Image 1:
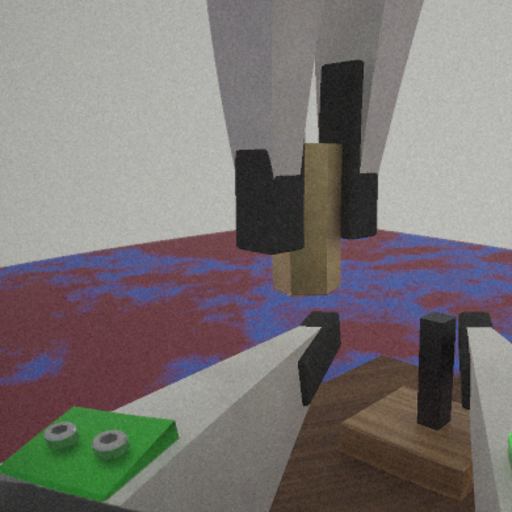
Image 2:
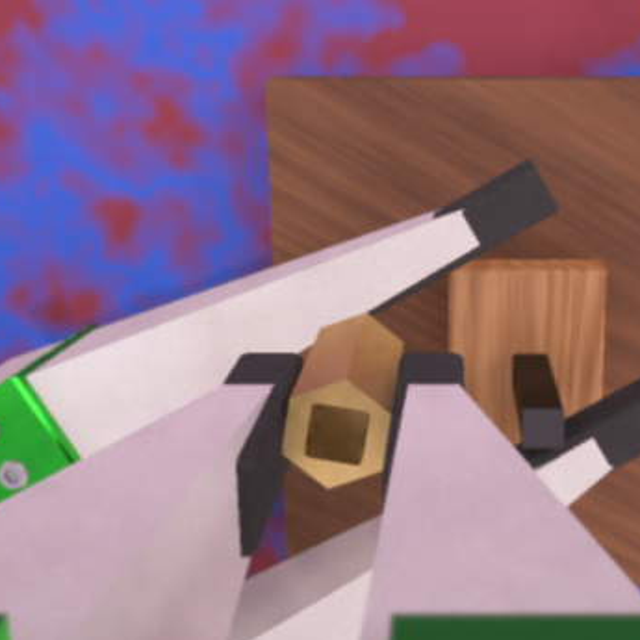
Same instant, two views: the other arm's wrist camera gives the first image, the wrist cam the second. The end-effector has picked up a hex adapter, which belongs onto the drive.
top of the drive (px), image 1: (438, 317)
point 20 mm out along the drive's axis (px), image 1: (442, 230)
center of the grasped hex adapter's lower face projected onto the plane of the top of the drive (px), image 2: (363, 337)
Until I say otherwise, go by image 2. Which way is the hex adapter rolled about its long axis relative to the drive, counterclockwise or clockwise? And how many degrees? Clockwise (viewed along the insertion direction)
10.3° clockwise
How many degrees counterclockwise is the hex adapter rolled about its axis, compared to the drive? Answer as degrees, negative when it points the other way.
-10.3
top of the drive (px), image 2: (543, 428)
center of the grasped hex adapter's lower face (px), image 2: (358, 357)
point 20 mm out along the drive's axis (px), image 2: (556, 485)
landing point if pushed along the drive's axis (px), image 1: (308, 334)
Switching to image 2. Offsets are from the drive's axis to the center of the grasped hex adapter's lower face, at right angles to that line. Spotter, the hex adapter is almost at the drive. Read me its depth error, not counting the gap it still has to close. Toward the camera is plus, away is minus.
+14.9 mm
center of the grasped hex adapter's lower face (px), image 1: (306, 288)
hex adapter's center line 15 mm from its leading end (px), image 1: (306, 212)
